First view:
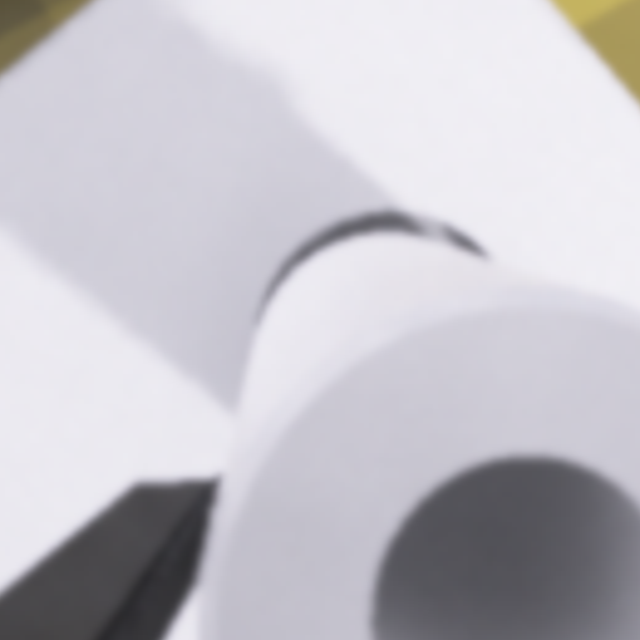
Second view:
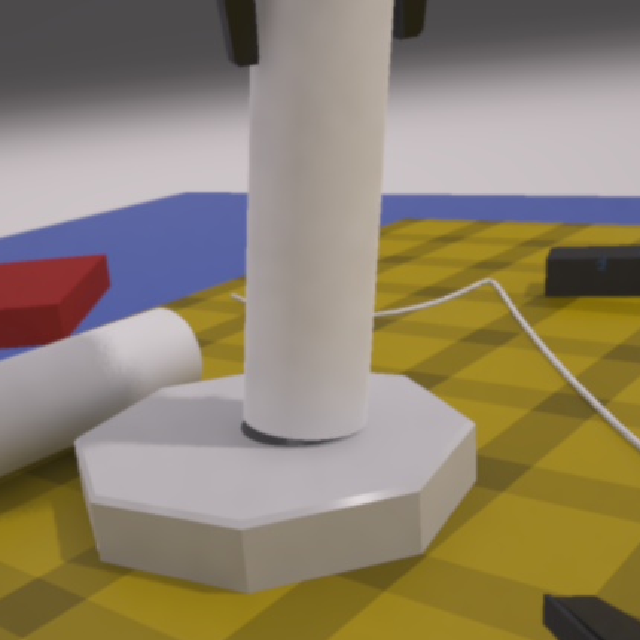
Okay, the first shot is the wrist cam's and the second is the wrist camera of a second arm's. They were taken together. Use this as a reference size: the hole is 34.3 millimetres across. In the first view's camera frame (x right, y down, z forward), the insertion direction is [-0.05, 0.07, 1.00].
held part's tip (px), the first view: [386, 366]
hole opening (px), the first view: [389, 344]
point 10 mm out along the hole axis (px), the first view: [384, 349]
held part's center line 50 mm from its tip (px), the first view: [415, 417]
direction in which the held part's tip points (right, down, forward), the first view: [-0.17, 0.05, 0.98]
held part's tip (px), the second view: [304, 417]
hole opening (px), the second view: [302, 421]
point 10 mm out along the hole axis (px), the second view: [299, 387]
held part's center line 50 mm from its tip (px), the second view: [312, 234]
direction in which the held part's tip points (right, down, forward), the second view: [-0.02, 0.95, 0.32]
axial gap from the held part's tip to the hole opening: 2 mm
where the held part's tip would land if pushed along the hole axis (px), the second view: [305, 424]
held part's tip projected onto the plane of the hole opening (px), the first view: [388, 365]
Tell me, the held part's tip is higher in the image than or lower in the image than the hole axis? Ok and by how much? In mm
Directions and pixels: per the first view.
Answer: lower, 3 mm
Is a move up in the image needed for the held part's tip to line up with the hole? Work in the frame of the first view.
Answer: yes
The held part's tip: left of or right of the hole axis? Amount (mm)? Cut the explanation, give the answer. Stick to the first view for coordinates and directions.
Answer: 0 mm
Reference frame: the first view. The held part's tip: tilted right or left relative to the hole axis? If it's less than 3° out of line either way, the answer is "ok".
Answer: left
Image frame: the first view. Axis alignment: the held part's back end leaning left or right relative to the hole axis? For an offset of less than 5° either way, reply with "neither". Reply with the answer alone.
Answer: right
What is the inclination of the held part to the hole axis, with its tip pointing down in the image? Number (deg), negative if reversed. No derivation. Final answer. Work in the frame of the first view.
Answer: -1
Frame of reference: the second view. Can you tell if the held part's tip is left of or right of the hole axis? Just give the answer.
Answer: right
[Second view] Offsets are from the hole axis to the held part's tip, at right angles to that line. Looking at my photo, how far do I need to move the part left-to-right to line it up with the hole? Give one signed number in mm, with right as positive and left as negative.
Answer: -1 mm
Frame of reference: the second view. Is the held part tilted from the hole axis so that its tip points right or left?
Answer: left
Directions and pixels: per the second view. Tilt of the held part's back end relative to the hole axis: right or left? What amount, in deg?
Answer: right, 7°
